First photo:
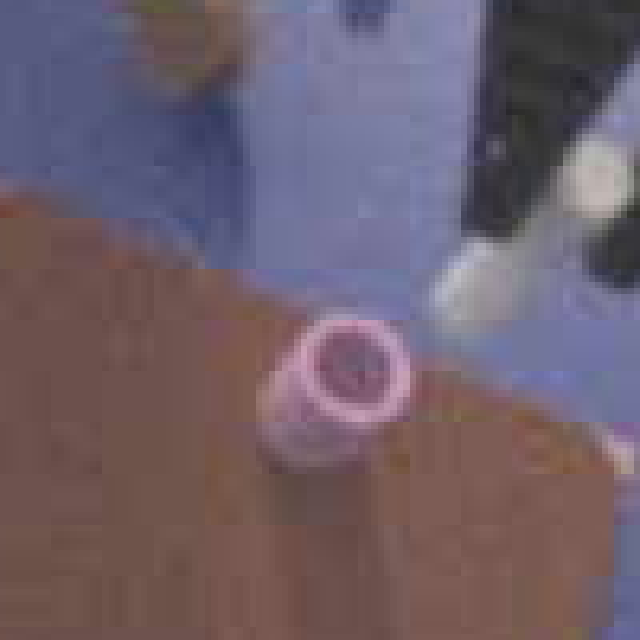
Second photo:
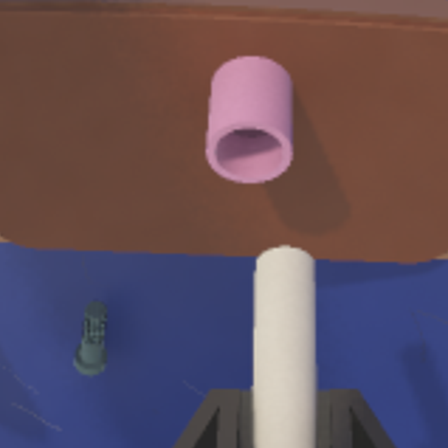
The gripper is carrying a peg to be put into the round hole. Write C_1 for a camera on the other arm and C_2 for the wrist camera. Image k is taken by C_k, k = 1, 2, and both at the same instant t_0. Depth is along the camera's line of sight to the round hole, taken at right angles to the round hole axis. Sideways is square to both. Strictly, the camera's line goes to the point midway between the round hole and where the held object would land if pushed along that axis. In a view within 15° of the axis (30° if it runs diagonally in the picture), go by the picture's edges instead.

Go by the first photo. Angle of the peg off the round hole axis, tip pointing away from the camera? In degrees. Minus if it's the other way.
1.4
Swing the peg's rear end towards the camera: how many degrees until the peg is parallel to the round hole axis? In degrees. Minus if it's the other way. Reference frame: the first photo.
-1.4
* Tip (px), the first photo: (468, 309)
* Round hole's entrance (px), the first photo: (354, 368)
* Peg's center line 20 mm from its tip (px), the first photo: (547, 224)
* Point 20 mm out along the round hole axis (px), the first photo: (421, 288)
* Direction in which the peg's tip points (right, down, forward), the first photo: [-0.41, 0.44, 0.80]
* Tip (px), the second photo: (285, 265)
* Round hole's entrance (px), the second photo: (249, 153)
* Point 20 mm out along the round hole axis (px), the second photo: (245, 260)
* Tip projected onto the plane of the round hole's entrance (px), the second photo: (285, 156)
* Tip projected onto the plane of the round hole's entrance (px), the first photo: (398, 388)
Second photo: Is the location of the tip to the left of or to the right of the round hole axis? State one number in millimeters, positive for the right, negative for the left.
5.3
